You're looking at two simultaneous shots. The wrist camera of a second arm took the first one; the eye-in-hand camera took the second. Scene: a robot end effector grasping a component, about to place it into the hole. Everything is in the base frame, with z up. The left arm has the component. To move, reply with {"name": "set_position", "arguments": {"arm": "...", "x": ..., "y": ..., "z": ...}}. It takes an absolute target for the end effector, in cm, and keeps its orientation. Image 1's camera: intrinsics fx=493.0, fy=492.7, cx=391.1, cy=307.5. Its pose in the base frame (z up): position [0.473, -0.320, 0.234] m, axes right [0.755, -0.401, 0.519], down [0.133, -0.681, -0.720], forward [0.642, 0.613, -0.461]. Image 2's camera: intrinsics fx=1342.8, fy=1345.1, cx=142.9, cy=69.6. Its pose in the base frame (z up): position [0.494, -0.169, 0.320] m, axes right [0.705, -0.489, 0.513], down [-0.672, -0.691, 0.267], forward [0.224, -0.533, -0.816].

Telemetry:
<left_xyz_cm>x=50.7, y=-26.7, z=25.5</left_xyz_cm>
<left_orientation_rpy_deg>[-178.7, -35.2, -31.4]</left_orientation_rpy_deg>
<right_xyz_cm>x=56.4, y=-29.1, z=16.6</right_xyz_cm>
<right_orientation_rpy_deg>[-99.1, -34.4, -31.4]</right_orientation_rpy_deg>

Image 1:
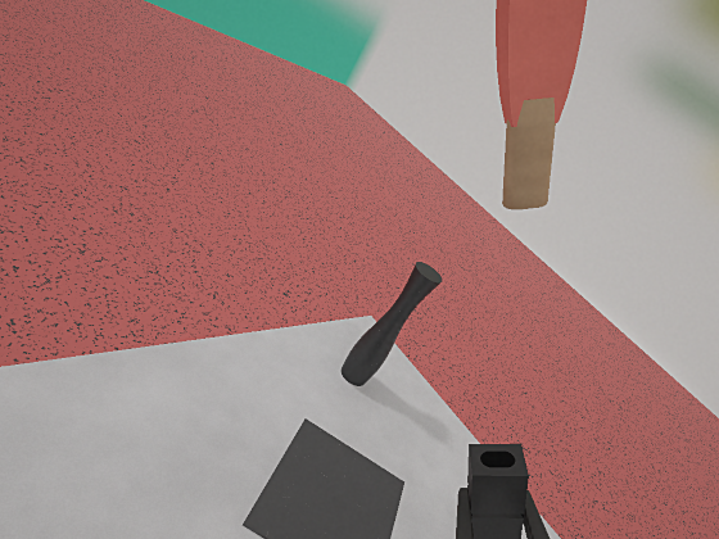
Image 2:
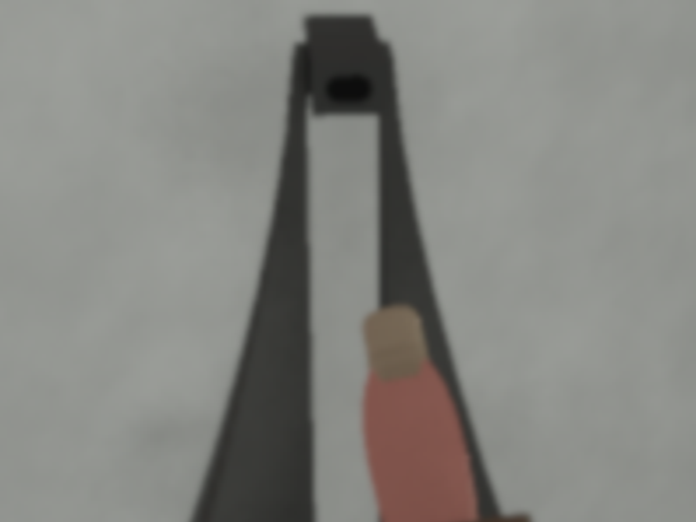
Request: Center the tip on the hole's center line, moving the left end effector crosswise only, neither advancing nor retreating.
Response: {"name": "set_position", "arguments": {"arm": "left", "x": 51.0, "y": -26.2, "z": 25.5}}
